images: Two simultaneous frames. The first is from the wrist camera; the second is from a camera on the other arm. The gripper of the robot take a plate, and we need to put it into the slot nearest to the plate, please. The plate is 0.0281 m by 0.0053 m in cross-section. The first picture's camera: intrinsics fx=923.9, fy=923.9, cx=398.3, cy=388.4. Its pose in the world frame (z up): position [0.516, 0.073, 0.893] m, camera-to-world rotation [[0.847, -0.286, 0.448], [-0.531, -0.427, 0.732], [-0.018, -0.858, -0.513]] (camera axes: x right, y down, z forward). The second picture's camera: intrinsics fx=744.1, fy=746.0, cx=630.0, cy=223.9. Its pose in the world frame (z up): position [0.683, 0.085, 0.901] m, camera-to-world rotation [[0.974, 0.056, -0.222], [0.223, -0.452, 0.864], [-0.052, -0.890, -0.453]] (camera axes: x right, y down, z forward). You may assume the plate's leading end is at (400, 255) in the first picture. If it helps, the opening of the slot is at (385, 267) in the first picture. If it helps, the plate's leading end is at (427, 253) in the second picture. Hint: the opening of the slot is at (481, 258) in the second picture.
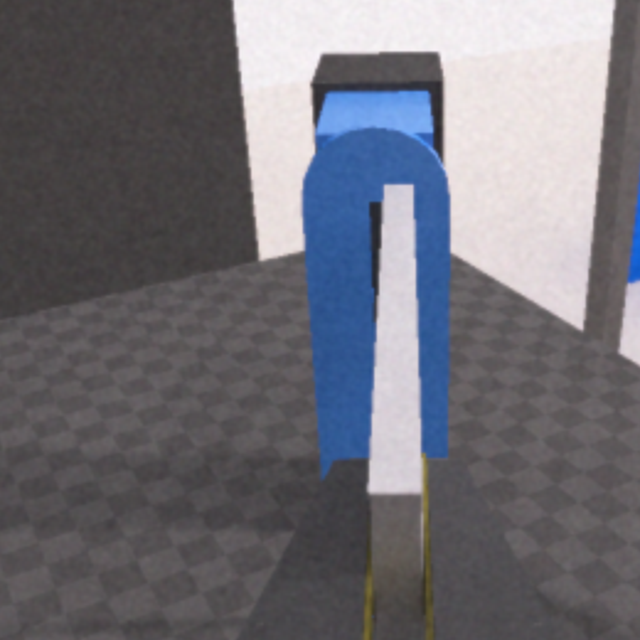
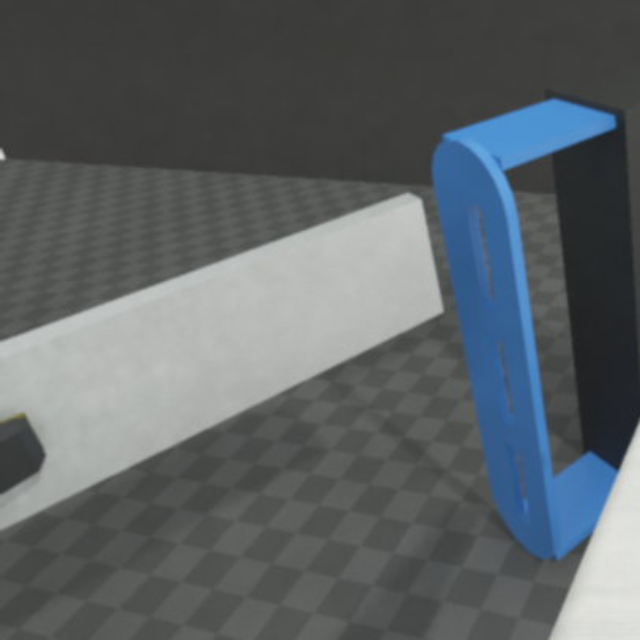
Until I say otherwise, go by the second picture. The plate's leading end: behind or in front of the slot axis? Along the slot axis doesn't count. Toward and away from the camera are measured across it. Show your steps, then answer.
The second picture: tip at (427, 253), slot at (481, 258)
The first picture: tip at (400, 255), slot at (385, 267)
Let g be the gap along the axis, d the offset away from the second picture's camera, and s the offset downward in the second picture
s ≈ -6.0 mm
In the second picture it looks 10.2 mm out along the axis: 0.9 g + 0.45 d + 0.01 s = 10.2
In the first picture it looks 2.8 mm across the axis (right is positive): -0.83 d + 0.56 s = 2.8
Solving: g = 15.1 mm, d = -7.4 mm
So: in front

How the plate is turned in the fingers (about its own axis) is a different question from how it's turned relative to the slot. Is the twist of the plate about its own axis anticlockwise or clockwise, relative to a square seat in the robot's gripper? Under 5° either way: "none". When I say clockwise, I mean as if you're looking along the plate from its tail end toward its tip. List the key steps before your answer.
Across its tip, its midline runs from (415, 195) to (437, 307)
Square in the fingers, that would run from (416, 196) to (437, 306)
So it's rolled about 1° anticlockwise
So: none

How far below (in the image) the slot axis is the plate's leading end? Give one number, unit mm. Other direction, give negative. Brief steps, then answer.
Tip at (427, 253), slot at (481, 258)
Gap along the axis ≈ 15.2 mm
Pushed straight in, it lands at (483, 229)
Its miss has a component of 25.6 px toward the top of the picture
Scale that way ≈ 4.23 px/mm
Offset = 25.6 / 4.23 = 6.1 mm
So: -6.1
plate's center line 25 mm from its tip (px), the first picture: (399, 312)
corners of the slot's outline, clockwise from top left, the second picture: (465, 200), (479, 207), (496, 312), (482, 304)
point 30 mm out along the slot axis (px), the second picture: (366, 311)
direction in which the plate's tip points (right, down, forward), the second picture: [0.71, -0.35, 0.61]
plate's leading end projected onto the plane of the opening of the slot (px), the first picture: (400, 226)

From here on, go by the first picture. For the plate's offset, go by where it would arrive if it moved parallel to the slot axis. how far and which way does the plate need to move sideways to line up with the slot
2.9 mm left

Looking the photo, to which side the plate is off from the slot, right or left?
Right
